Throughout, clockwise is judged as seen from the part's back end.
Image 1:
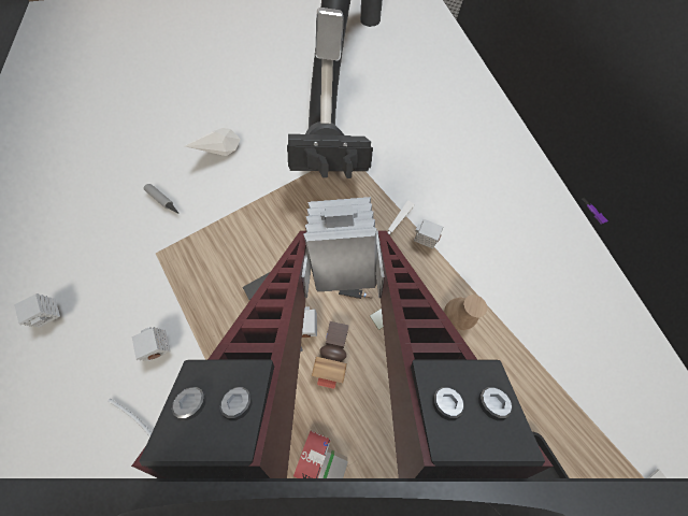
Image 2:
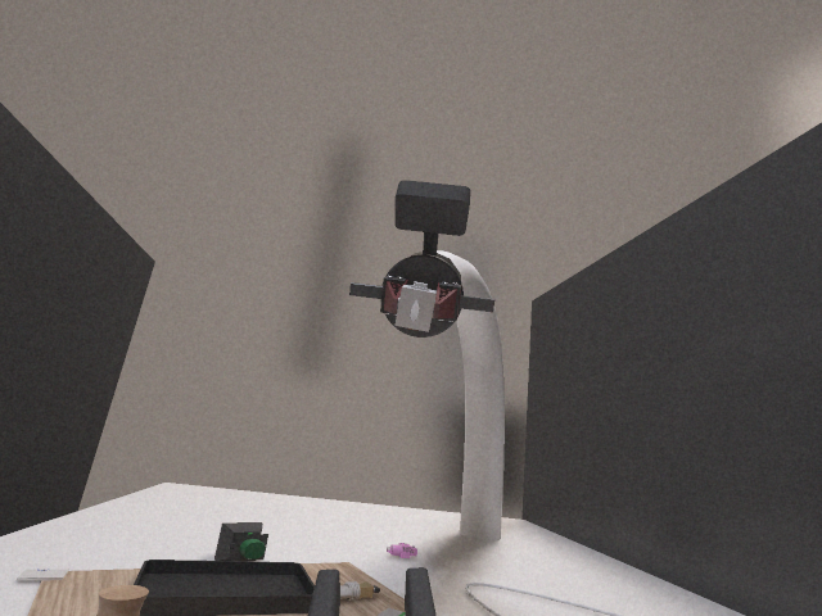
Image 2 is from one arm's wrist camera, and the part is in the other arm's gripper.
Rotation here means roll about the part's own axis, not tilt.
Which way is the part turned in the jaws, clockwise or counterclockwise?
Counterclockwise
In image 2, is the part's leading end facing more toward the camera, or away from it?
Toward
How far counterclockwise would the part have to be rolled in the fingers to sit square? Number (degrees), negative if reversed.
-4
